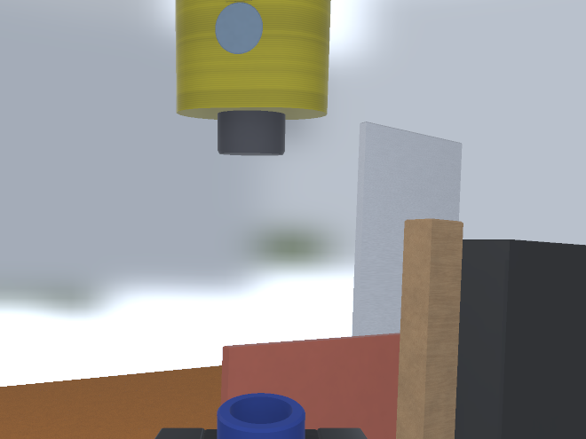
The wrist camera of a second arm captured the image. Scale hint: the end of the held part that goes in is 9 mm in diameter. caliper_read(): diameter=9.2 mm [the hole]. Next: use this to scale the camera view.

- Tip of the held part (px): x=251, y=154
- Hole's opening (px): x=261, y=409
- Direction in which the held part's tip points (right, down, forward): [-0.01, 0.99, 0.16]
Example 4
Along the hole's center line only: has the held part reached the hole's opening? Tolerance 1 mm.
No
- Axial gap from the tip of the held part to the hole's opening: 36 mm
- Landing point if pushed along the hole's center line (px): x=251, y=410
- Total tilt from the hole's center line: 1 deg
